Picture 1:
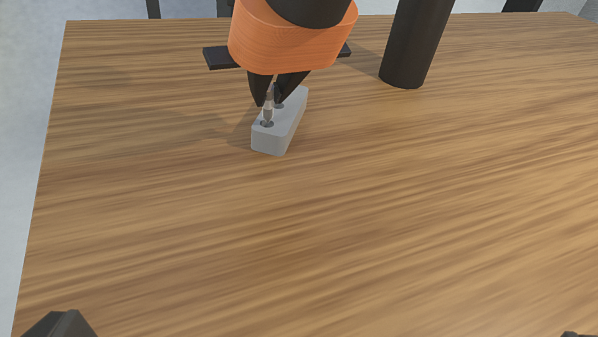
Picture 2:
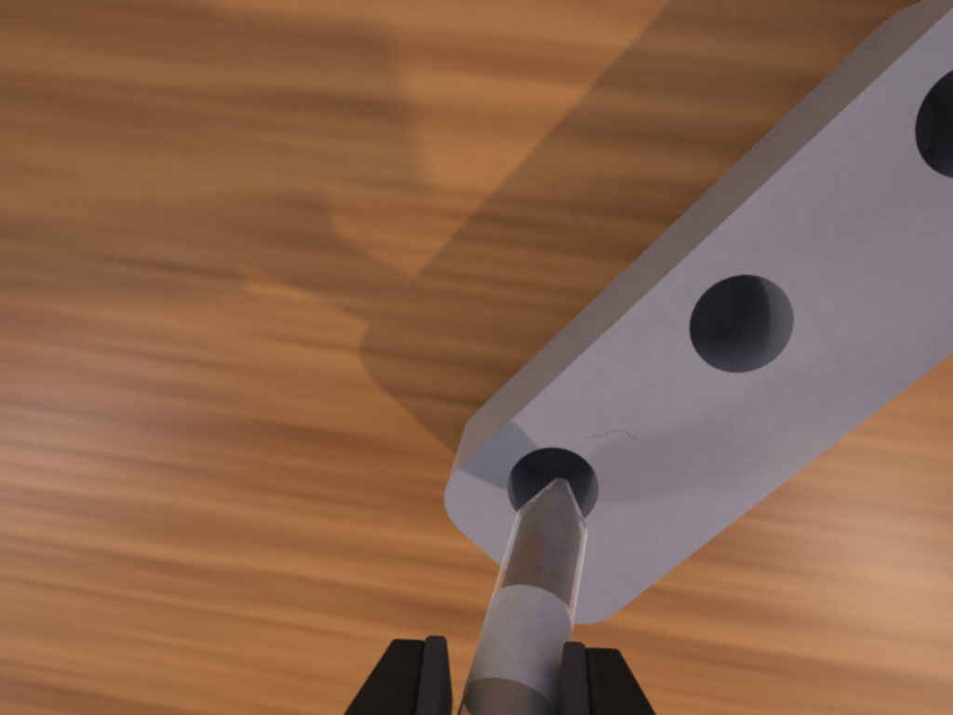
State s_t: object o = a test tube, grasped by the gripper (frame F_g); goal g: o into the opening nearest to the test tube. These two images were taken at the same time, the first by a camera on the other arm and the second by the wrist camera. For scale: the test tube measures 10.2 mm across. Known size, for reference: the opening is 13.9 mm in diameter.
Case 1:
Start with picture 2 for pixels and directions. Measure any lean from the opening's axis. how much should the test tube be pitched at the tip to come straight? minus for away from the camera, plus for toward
-14°
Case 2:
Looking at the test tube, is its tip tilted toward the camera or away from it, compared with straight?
toward
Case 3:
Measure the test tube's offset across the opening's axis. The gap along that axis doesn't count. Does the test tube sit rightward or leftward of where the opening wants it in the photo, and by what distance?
Rightward, 1.2 mm
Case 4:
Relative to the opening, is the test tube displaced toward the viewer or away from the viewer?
Toward the viewer
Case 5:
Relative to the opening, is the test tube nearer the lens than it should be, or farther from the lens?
Nearer
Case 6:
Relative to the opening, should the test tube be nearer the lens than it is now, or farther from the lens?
Farther
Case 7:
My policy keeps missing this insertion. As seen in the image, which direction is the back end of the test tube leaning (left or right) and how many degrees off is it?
Left, 10 degrees
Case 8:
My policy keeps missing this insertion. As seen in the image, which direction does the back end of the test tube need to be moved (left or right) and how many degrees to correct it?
Right, 10 degrees
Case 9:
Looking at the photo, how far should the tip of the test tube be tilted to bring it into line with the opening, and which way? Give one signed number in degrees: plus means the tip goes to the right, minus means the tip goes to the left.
-10°
